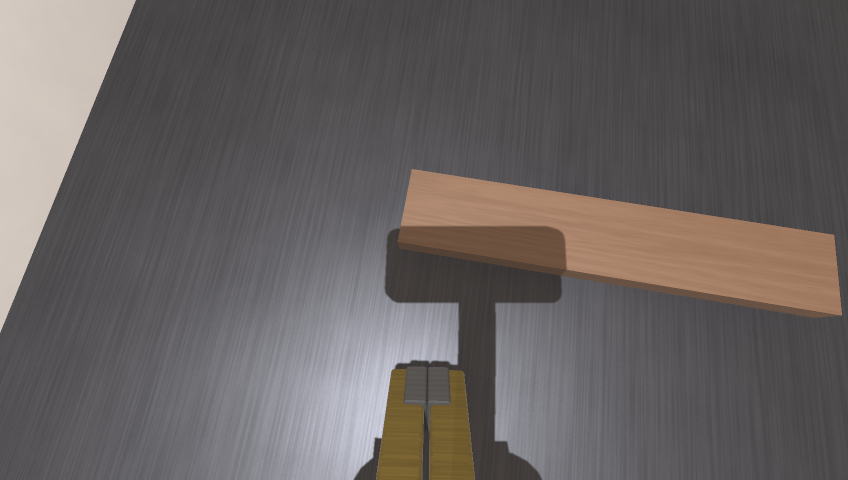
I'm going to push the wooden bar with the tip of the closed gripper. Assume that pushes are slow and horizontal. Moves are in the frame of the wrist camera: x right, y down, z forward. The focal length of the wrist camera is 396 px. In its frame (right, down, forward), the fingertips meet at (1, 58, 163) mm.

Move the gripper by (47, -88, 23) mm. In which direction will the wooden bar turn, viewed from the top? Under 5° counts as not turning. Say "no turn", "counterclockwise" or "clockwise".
clockwise

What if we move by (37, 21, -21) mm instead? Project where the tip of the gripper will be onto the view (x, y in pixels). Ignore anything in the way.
(532, 461)

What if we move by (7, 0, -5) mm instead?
(444, 385)

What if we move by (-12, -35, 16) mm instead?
(400, 292)

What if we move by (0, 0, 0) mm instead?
(427, 381)
